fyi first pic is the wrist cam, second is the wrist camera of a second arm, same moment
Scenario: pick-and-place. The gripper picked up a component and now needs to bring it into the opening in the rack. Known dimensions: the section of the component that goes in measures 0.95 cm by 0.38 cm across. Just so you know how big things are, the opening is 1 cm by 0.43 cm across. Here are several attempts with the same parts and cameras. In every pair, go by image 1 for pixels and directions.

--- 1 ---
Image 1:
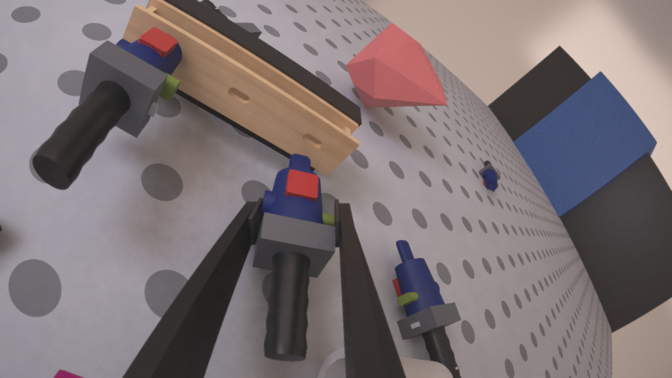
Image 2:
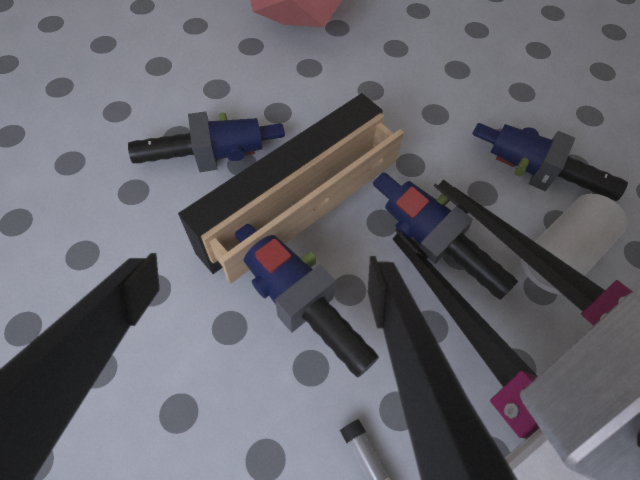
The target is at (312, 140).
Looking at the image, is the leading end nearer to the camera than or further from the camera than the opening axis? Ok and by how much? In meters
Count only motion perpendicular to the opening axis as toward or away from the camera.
Further, 0.0078 m
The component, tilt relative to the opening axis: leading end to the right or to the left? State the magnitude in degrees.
Left, 1°
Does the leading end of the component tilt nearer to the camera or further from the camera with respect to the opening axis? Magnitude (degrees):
Nearer, 4°
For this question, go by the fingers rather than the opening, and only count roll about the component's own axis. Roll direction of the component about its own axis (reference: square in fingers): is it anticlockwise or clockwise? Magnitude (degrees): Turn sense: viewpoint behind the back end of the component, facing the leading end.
Clockwise, 18°
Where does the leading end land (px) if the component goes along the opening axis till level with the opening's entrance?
(301, 153)
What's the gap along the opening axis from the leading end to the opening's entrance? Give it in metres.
0.0028 m

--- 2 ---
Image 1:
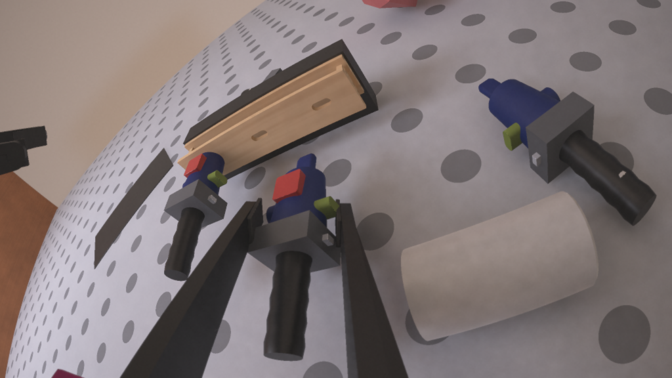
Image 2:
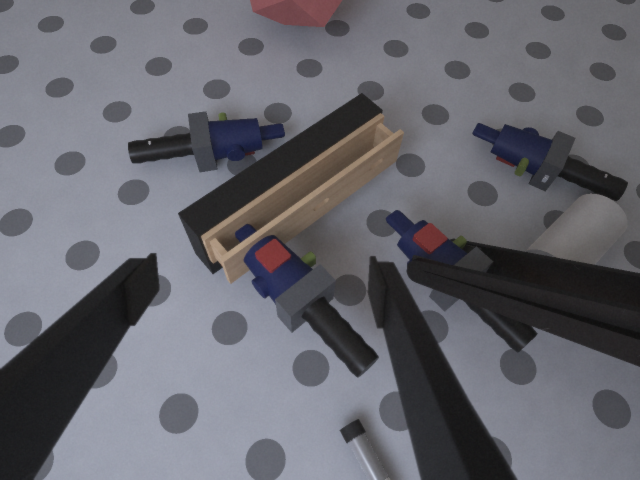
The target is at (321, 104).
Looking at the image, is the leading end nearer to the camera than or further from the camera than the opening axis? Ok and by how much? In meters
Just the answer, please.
Further, 0.0130 m
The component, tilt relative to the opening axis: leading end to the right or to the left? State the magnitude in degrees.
Right, 2°
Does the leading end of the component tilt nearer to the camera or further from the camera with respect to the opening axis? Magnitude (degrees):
0°
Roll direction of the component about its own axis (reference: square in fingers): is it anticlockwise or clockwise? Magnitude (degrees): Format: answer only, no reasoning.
Anticlockwise, 31°
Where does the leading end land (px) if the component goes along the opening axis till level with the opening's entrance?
(309, 125)
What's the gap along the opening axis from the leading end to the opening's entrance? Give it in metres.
0.0238 m

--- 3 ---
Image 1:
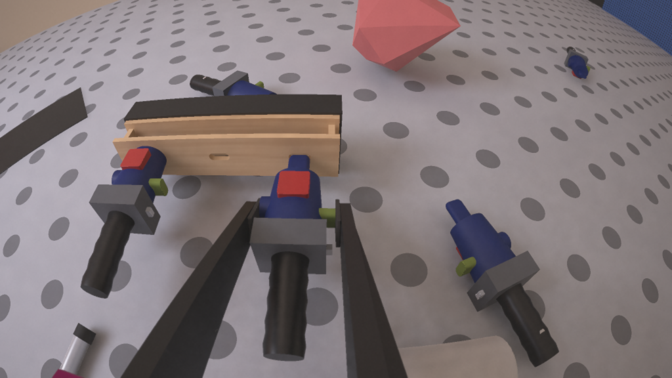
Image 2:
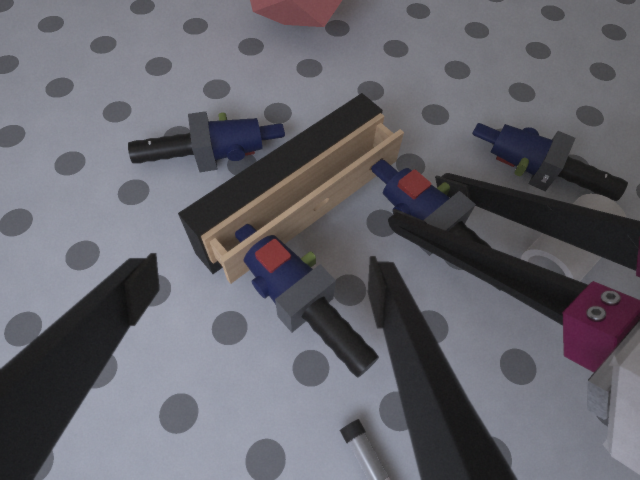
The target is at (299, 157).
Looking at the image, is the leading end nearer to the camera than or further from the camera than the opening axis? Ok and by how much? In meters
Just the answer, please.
0.0000 m
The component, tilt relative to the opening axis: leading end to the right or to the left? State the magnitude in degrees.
0°
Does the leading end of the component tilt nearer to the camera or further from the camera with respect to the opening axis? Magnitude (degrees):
0°
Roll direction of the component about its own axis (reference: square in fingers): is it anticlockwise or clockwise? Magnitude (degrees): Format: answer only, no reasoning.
0°
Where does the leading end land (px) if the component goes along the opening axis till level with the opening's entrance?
(299, 157)
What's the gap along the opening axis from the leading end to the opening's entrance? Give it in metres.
0.0002 m

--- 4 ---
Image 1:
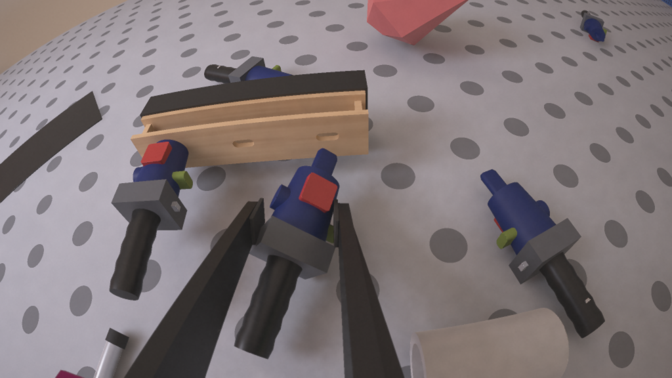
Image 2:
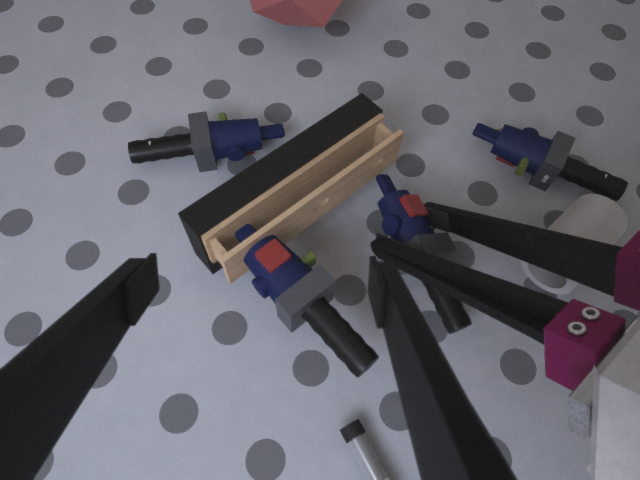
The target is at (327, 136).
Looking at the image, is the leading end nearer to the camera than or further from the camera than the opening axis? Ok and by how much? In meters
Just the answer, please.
Further, 0.0052 m
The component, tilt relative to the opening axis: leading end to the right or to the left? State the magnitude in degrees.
Right, 18°
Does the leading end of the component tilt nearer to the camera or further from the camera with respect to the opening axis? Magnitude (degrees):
Nearer, 7°
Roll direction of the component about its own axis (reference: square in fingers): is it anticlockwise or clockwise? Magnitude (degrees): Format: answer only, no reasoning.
Clockwise, 25°
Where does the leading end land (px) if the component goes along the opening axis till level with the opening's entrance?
(328, 145)
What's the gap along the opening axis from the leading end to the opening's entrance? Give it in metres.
0.0049 m

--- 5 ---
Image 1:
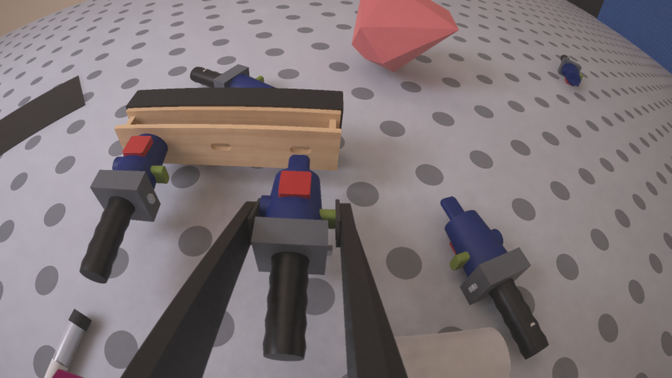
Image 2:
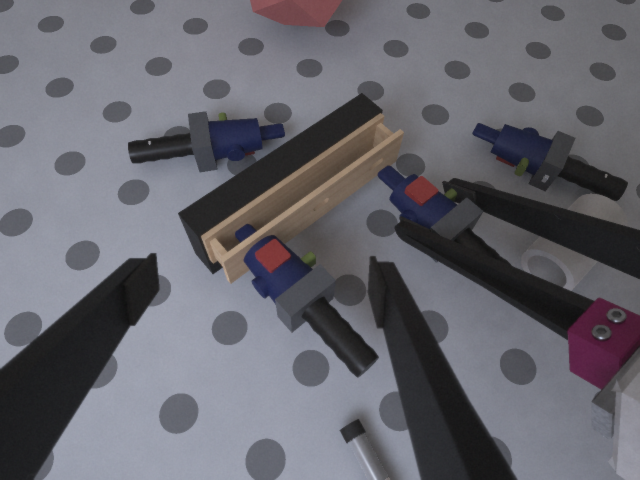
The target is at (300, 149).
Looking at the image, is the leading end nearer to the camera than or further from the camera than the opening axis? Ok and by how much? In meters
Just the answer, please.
Further, 0.0001 m
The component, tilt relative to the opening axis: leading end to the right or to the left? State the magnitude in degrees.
0°
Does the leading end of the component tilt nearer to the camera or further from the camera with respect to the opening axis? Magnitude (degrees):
0°
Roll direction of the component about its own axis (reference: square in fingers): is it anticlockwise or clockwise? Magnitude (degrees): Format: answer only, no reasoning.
Clockwise, 3°
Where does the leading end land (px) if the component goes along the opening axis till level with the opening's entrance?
(300, 150)
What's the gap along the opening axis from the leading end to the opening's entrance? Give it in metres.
0.0049 m
